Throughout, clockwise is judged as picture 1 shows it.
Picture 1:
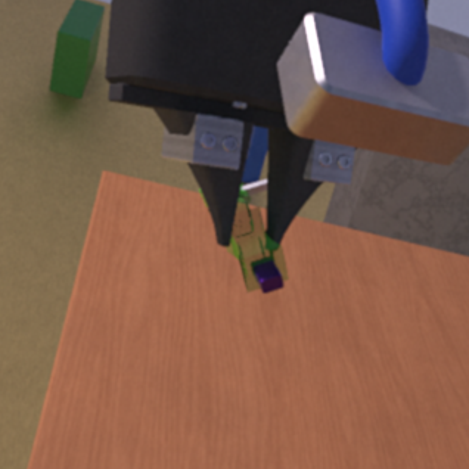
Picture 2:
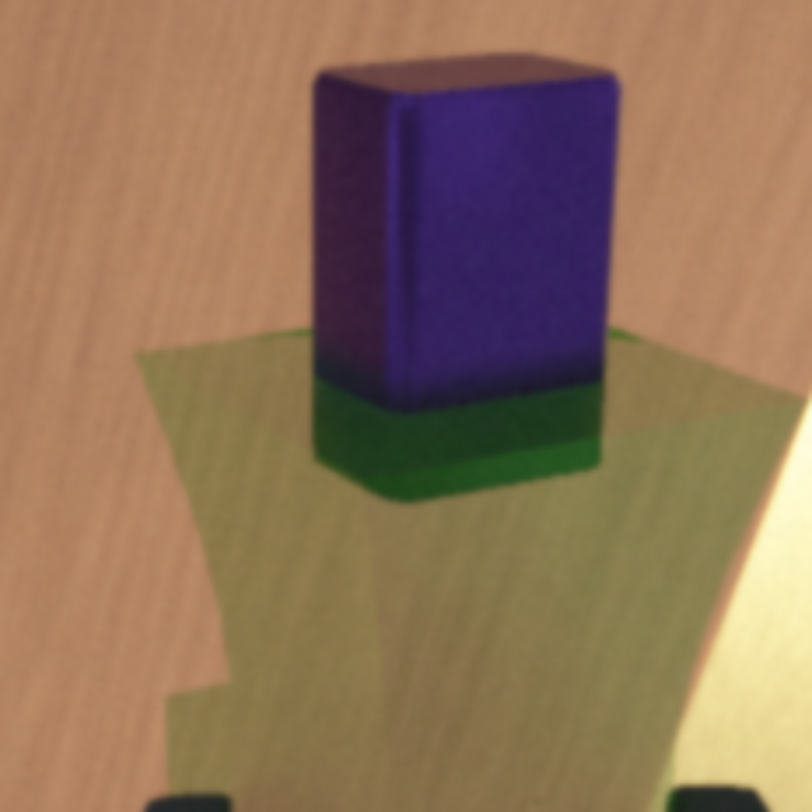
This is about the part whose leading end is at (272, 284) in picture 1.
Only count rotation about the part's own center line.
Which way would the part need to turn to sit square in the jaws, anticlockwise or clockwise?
Clockwise
